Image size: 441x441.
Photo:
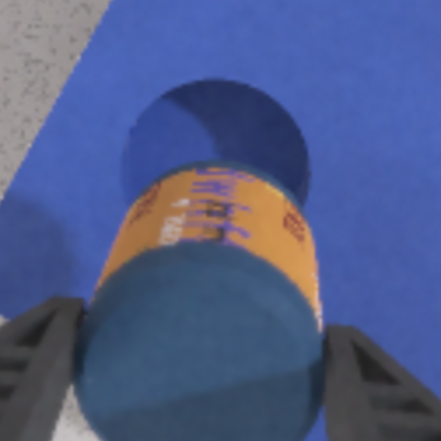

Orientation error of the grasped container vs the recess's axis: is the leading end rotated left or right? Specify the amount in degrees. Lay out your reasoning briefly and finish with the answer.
Leading end at (217, 246)
30 mm back along its center line: (203, 333)
If it were straight, that would be at (212, 306)
The difference has a component of 8.5 px left
At about 7.02 px/mm, that's 8.5 / 7.02 = 1.2 mm
Its tail end leans asin(1.2 / 30) = 2° that way, so its leading end points right
So: right, 2°

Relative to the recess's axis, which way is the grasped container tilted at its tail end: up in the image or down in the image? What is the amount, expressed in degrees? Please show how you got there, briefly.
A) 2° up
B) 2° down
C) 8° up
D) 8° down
Leading end at (217, 246)
30 mm back along its center line: (203, 333)
If it were straight, that would be at (212, 306)
The difference has a component of 27.5 px down in the image
At about 6.65 px/mm, that's 27.5 / 6.65 = 4.1 mm
Its tail end leans asin(4.1 / 30) = 8° that way, so its leading end points up in the image
So: D

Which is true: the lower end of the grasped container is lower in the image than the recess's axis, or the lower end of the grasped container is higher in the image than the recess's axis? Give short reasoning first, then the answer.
Leading end at (217, 246), recess at (215, 173)
Gap along the axis ≈ 37.1 mm
Pushed straight in, it lands at (221, 197)
Its miss has a component of 23.8 px down in the image
Scale that way ≈ 4.59 px/mm
Offset = 23.8 / 4.59 = 5.2 mm
So: lower

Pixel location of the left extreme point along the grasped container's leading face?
(133, 244)

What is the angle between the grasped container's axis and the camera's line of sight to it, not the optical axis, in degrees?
25°

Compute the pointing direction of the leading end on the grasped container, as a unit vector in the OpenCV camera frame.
[0.07, -0.33, 0.94]

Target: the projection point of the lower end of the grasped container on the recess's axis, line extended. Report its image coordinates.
(209, 217)
